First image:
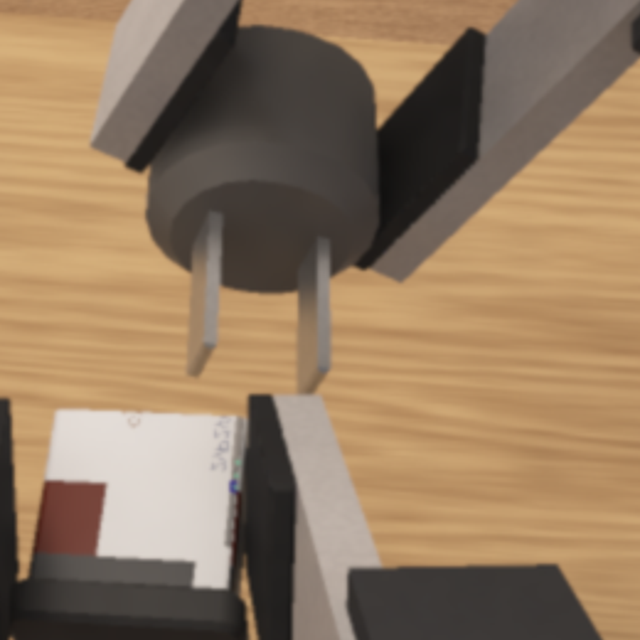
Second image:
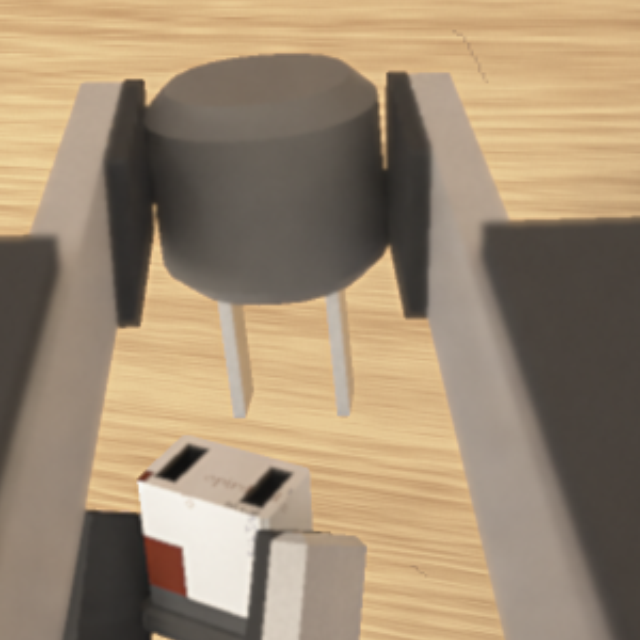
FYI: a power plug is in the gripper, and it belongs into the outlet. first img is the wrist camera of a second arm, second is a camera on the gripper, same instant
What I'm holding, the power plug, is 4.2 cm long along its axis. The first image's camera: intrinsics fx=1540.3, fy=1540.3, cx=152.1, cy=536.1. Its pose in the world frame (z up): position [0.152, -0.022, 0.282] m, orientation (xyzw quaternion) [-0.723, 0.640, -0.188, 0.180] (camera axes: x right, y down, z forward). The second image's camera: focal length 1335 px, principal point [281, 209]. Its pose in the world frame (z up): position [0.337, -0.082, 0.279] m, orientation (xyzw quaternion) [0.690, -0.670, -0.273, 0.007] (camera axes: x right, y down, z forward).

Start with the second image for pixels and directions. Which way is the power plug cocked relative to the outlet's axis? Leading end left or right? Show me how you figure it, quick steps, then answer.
Leading end at [295, 405]
30 mm back along its center line: [268, 178]
If it were straight, that would be at [281, 180]
The difference has a component of 12.4 px left
At about 8.78 px/mm, that's 12.4 / 8.78 = 1.4 mm
Its back end leans asin(1.4 / 30) = 3° that way, so its leading end points right
Final answer: Right
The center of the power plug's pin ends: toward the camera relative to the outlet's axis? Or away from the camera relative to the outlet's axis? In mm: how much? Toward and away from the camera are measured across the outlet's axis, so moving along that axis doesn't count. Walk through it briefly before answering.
The second image: leading end at [295, 405], outlet at [223, 474]
The first image: leading end at [257, 374], outlet at [155, 444]
Let g be the gap along the axis, d the offset away from the second image's camera, and s the offset to the right in the second image
s ≈ 9.6 mm
In the second image it looks 7.4 mm out along the axis: 0.82 g + 0.57 d - 0.02 s = 7.4
In the first image it looks 8.8 mm out along the axis: 0.85 g - 0.49 d - 0.21 s = 8.8
Solving: g = 11.2 mm, d = -2.7 mm
Final answer: 2.7 mm toward
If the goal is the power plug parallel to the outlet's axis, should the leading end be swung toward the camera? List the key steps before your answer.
Leading end at [295, 405]
30 mm back along its center line: [268, 178]
If it were straight, that would be at [281, 180]
The difference has a component of 3.1 px away from the camera
At about 3.39 px/mm, that's 3.1 / 3.39 = 0.9 mm
Its back end leans asin(0.9 / 30) = 2° that way, so its leading end points toward the camera
Final answer: No
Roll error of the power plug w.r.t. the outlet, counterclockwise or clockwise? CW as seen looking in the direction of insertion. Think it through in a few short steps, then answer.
Across its leading end, its midline runs from [238, 406] to [352, 404]
Matched to the outlet, that would run from [245, 395] to [346, 415]
So it's rolled about 21° counterclockwise
Final answer: Counterclockwise
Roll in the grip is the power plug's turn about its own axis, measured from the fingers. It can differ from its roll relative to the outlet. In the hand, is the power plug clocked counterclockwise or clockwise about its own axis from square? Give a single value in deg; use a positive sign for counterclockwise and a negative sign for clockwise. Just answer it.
-9
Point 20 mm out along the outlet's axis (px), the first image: [175, 290]
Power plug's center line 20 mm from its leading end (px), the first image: [261, 230]
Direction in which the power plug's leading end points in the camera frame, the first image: [-0.06, 0.87, -0.49]
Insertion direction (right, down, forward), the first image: [-0.11, 0.87, -0.48]
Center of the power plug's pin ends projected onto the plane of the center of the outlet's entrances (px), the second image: [299, 481]
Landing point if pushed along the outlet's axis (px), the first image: [249, 463]
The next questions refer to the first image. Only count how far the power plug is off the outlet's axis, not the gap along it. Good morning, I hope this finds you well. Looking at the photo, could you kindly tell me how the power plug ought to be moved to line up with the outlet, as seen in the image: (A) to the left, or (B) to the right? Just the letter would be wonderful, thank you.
A
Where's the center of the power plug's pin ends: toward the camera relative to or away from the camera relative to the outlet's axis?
Away
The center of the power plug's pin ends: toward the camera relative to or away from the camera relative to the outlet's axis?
Away
